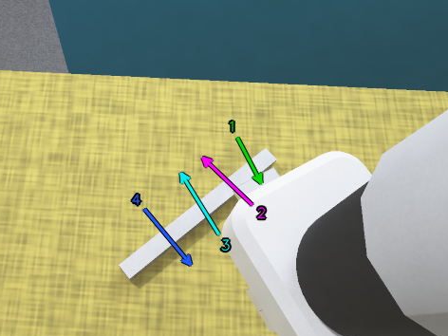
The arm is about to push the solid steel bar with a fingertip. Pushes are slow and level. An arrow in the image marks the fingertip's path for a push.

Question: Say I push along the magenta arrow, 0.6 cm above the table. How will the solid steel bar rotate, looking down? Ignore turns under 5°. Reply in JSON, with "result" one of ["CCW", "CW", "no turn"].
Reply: {"result": "CCW"}
